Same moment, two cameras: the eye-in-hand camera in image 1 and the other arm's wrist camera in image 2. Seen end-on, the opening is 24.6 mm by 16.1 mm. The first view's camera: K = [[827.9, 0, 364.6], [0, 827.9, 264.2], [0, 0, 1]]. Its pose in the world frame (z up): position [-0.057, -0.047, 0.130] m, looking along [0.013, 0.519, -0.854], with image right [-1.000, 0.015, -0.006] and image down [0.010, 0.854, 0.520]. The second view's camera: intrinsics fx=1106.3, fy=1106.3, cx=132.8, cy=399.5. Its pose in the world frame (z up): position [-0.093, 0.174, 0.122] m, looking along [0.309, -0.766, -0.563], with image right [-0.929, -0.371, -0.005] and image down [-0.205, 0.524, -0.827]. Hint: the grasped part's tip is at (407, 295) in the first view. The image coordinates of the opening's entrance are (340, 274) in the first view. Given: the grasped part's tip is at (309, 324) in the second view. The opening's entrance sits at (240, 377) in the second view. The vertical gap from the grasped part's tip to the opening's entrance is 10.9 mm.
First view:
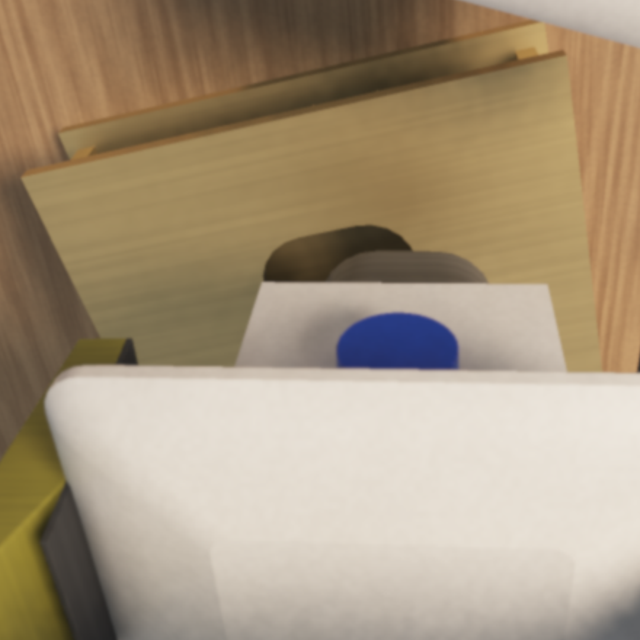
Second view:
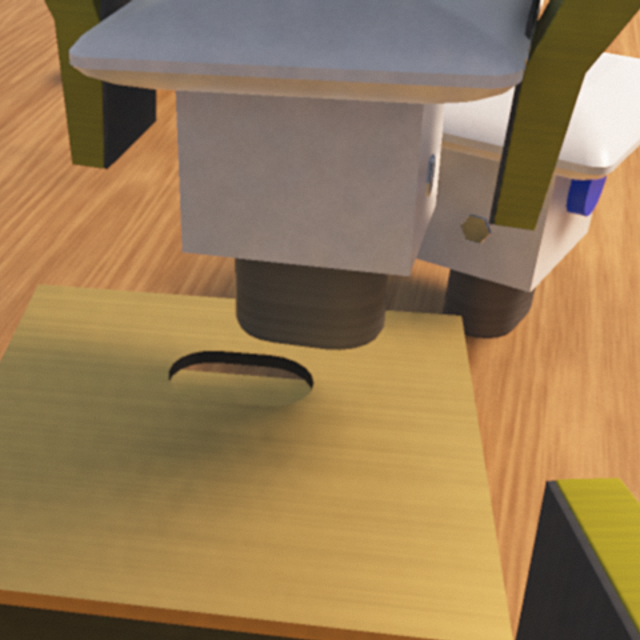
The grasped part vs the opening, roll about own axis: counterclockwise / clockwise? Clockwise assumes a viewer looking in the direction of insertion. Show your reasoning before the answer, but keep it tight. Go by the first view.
Across its leading end, its midline runs from (329, 295) to (486, 296)
Matched to the opening, that would run from (331, 307) to (485, 283)
So it's rolled about 11° clockwise
Answer: clockwise

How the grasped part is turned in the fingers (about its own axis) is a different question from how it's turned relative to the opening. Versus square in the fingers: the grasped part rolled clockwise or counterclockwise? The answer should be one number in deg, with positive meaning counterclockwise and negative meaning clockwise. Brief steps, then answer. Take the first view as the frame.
Across its leading end, its midline runs from (329, 295) to (486, 296)
Square in the fingers, that would run from (329, 295) to (486, 296)
So it's rolled about 0°
Answer: 0

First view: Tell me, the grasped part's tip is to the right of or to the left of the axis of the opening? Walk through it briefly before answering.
Leading end at (407, 295), opening at (340, 274)
Gap along the axis ≈ 10.9 mm
Pushed straight in, it lands at (404, 257)
Its miss has a component of 64.7 px right
Scale that way ≈ 6.39 px/mm
Offset = 64.7 / 6.39 = 10.1 mm
Answer: right

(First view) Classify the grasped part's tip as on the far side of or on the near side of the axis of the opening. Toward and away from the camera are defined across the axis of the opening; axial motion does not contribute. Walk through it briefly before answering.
The first view: leading end at (407, 295), opening at (340, 274)
The second view: leading end at (309, 324), opening at (240, 377)
Let g be the gap along the axis, d the offset away from the first view's camera, and s the offset to the right in the first view
s ≈ 10.1 mm
In the first view it looks 2.4 mm out along the axis: 0.53 g + 0.85 d - 0.06 s = 2.4
In the second view it looks 9.3 mm out along the axis: 0.84 g - 0.52 d - 0.15 s = 9.3
Solving: g = 10.9 mm, d = -3.2 mm
Answer: near side

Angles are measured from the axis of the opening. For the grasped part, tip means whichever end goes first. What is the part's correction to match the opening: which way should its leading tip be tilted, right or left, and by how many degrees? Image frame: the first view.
Left, 4 degrees

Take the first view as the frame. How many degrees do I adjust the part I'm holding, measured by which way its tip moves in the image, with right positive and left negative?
-4°

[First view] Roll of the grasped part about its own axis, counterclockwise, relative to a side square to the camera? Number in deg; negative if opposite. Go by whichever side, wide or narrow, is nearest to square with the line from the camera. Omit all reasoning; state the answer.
3

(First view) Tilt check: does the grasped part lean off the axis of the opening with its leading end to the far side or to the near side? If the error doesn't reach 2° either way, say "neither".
neither

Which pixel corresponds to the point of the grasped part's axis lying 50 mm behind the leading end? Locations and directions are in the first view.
(394, 592)

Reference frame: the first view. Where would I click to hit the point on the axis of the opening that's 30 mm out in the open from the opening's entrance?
(332, 400)

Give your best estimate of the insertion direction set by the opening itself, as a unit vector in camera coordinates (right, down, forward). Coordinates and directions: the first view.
[0.01, -0.52, 0.85]

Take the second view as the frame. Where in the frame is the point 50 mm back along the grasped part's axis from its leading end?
(318, 8)

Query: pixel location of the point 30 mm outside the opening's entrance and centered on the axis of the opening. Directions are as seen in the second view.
(250, 214)

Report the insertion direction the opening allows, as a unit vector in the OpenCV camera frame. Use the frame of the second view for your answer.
[0.01, 0.83, 0.56]

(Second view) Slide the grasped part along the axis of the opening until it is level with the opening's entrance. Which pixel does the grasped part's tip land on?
(303, 379)

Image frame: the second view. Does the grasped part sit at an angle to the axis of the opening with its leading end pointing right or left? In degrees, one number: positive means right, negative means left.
3

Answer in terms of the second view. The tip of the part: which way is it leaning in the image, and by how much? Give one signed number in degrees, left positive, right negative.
-3°
